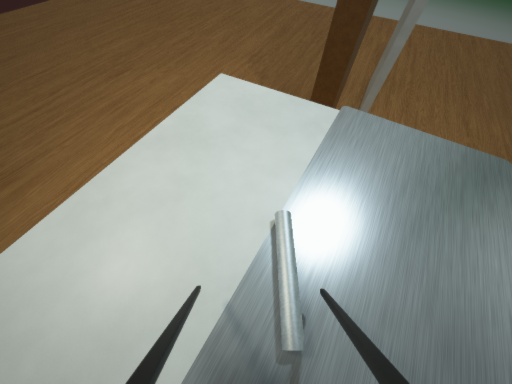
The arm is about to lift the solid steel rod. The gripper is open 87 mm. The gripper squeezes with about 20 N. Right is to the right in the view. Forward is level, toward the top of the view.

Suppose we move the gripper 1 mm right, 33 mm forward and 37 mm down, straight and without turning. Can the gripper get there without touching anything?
No.

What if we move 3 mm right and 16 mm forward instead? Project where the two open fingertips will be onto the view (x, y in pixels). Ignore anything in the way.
(208, 265) and (320, 268)

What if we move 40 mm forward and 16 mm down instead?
(210, 243) and (307, 246)
